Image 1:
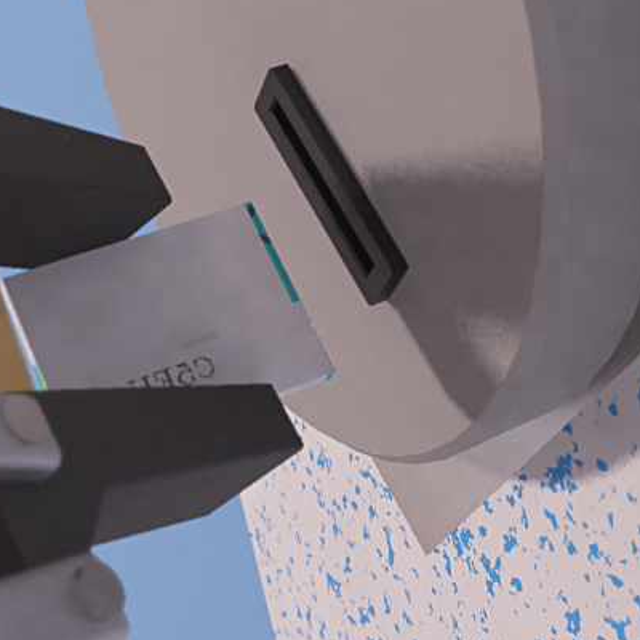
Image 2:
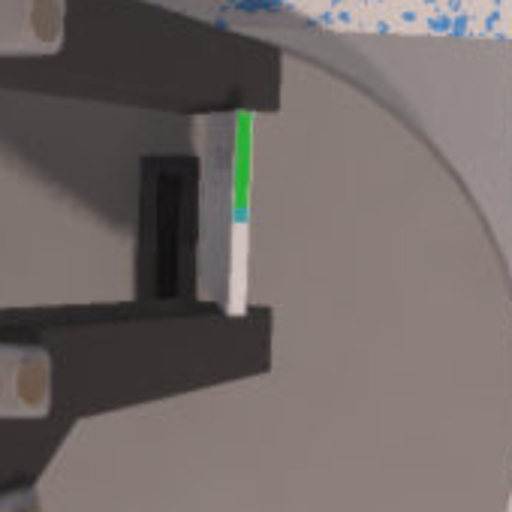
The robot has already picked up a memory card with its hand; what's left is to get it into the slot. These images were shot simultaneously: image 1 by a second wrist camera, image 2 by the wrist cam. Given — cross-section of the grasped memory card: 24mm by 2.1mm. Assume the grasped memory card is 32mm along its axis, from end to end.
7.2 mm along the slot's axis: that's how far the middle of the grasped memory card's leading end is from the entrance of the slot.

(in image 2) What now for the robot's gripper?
Swing the memory card's back end 3.7° left and 3.0° up in the image, pivoting on its leading end. Shift the memory card 6.0 mm left and 8.8 mm down in the image. Then slide it straight in.
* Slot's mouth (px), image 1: (319, 186)
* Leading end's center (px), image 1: (291, 288)
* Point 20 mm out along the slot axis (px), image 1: (173, 234)
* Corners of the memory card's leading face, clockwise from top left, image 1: (251, 201), (336, 371), (332, 378), (248, 209)
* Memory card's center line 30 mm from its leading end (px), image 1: (54, 368)
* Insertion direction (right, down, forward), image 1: [0.85, -0.30, 0.44]
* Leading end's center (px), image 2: (210, 199)
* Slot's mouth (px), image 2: (167, 259)
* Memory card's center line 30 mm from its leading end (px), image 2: (238, 212)
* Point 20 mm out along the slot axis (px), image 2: (169, 266)
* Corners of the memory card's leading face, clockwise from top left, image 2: (206, 114), (221, 115), (214, 284), (199, 283)
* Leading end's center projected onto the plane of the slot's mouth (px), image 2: (208, 200)
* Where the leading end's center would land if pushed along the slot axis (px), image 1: (341, 269)
